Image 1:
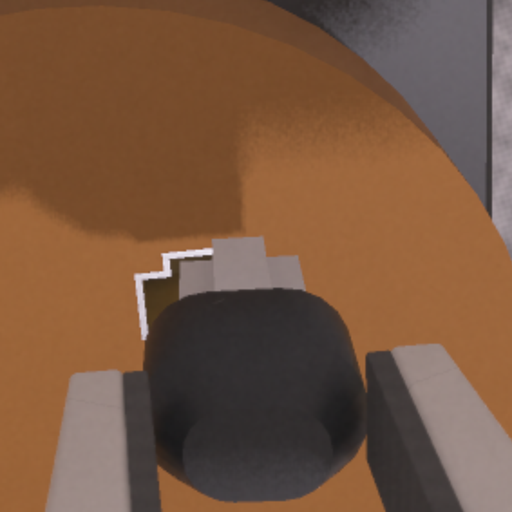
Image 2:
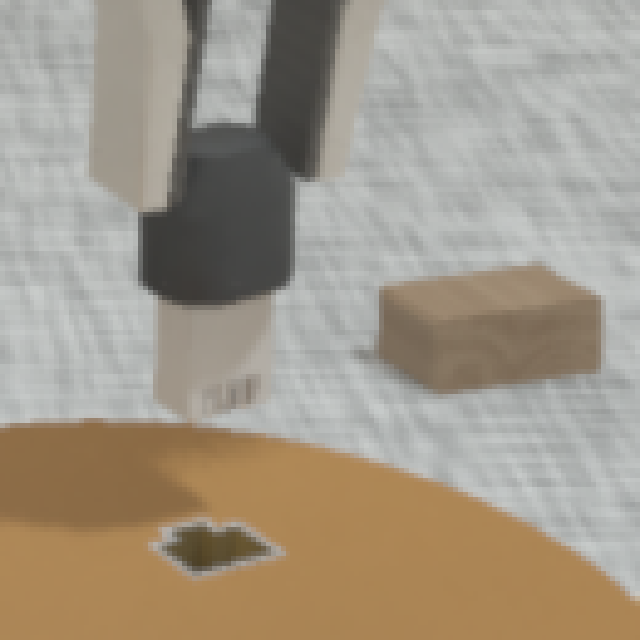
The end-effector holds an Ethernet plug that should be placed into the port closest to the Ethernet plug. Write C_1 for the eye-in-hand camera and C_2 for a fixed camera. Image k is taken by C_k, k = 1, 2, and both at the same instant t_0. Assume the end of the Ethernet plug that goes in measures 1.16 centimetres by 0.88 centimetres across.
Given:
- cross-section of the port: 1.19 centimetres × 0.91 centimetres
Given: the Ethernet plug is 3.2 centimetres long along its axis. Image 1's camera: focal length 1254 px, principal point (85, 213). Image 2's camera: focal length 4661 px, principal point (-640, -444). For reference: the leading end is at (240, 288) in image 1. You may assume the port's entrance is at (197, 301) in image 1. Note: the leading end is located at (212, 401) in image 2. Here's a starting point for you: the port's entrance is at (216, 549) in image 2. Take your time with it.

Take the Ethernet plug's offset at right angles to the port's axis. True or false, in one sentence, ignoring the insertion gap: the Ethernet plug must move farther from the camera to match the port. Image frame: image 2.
False, it must not move farther from the camera.
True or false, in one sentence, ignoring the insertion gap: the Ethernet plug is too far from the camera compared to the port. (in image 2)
True, it is too far from the camera.
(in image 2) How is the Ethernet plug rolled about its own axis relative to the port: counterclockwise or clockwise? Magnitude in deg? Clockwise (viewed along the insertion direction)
2° clockwise
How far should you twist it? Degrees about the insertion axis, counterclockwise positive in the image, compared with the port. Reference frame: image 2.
+2
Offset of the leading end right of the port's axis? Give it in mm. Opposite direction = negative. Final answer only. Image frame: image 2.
-2
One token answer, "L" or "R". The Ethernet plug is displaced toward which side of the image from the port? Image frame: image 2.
L
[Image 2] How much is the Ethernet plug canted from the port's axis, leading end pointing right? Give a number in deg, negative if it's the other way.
5
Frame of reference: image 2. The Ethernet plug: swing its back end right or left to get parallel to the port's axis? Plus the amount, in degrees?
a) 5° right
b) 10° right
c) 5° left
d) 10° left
a
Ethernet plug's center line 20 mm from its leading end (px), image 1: (249, 380)
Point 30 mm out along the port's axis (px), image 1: (219, 450)
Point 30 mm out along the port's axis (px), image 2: (245, 308)
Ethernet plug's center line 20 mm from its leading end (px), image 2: (216, 239)
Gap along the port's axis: 14 mm
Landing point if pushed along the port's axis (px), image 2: (199, 510)
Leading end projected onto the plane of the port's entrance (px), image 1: (227, 232)
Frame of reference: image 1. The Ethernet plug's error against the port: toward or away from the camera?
Toward
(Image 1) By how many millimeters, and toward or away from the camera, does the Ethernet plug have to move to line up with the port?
8 mm away from the camera.
